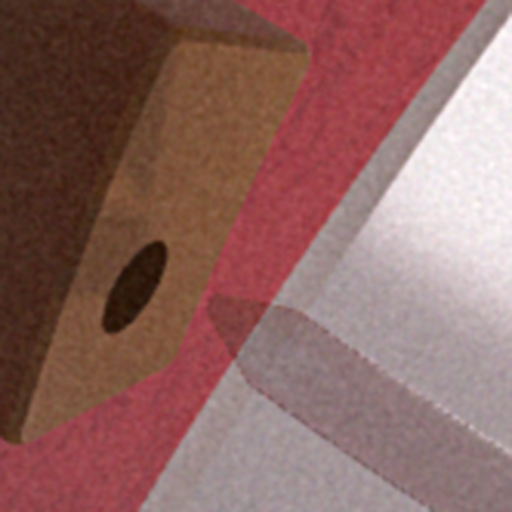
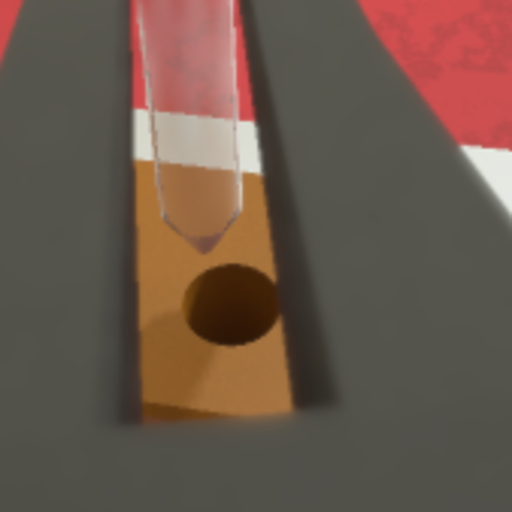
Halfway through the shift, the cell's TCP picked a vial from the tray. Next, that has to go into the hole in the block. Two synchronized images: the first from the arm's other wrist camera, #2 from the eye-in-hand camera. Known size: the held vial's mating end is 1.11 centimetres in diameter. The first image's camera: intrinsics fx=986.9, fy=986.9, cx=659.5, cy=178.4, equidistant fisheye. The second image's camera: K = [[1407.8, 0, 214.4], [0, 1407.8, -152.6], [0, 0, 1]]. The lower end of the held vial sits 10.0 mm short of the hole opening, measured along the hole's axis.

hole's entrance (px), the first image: (135, 287)
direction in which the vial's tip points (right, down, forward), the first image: [-0.85, -0.52, 0.07]
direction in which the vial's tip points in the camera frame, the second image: [0.04, 0.77, 0.64]
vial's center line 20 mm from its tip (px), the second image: (196, 153)
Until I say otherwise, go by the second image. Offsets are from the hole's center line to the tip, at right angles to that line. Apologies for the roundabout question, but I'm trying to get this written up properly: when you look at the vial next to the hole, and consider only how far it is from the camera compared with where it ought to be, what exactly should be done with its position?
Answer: Move it closer to the camera
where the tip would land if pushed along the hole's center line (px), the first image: (150, 260)
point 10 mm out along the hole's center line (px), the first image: (197, 329)
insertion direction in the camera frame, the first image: [-0.87, -0.49, -0.02]
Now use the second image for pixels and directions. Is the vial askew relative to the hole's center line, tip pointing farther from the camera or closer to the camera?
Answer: farther
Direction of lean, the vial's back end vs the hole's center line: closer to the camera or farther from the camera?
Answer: closer
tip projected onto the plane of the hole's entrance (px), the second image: (207, 292)
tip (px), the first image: (212, 302)
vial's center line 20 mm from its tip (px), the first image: (340, 394)
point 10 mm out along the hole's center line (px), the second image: (229, 256)
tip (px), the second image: (204, 245)
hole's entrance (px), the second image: (231, 303)
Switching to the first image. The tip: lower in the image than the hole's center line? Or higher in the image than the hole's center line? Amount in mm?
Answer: 3.9 mm higher
